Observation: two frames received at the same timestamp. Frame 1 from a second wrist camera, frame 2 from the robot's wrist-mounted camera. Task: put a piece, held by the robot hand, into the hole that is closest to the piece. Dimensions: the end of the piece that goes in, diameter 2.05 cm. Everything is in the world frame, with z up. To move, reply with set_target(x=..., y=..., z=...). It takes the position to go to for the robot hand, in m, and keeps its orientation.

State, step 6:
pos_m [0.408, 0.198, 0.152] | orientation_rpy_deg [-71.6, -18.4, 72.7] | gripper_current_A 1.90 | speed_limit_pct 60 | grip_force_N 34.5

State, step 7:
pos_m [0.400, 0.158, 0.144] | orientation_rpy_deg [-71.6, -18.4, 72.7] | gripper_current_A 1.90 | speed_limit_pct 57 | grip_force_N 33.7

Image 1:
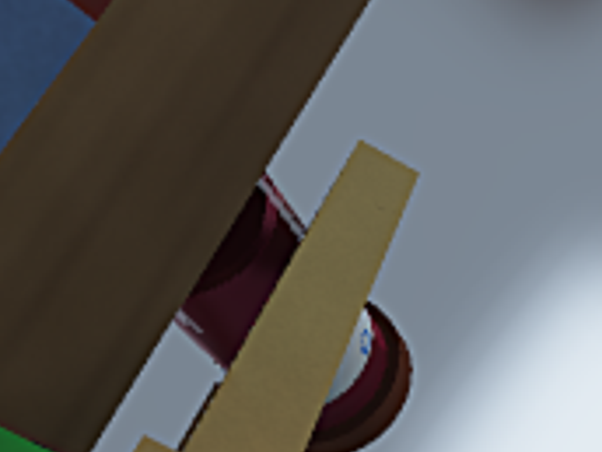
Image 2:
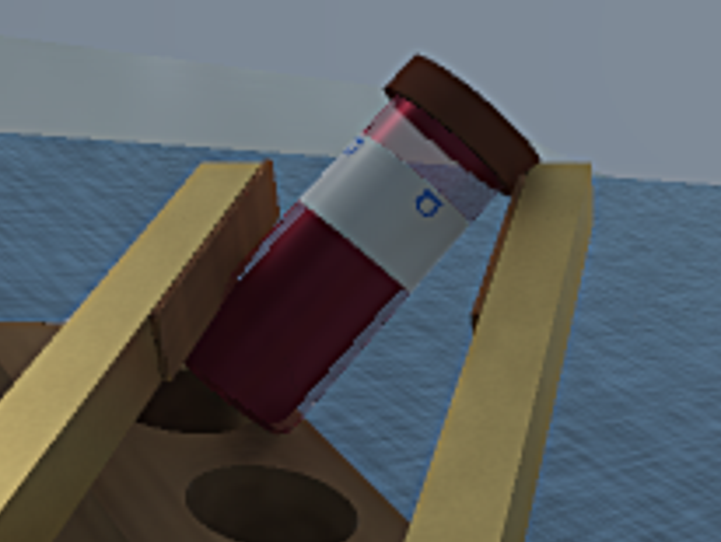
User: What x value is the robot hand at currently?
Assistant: 0.400
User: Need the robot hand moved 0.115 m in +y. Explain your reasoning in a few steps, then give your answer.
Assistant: Now at [0.400, 0.158, 0.144]
Move by [0.000, 0.115, 0.000]
x: 0.400 + 0.000 = 0.400
y: 0.158 + 0.115 = 0.273
z: 0.144 + 0.000 = 0.144
Answer: set_target(x=0.400, y=0.273, z=0.144)
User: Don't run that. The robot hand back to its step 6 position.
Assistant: set_target(x=0.408, y=0.198, z=0.152)
